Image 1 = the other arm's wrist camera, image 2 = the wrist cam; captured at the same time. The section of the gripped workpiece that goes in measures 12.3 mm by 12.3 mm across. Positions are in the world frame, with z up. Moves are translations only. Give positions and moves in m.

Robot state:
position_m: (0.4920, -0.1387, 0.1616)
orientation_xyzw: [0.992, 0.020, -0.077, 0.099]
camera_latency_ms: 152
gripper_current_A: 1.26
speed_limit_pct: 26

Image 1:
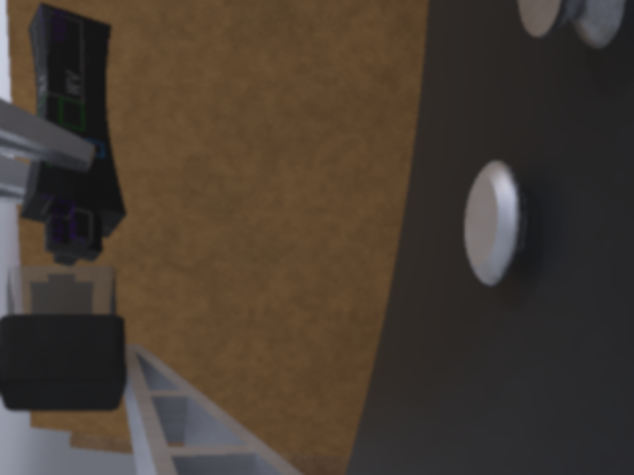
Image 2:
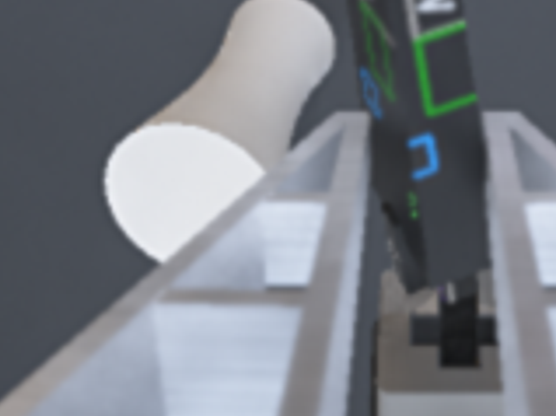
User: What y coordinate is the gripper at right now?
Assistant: -0.1387
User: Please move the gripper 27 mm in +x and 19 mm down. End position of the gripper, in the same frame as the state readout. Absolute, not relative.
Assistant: (0.5190, -0.1387, 0.1426)
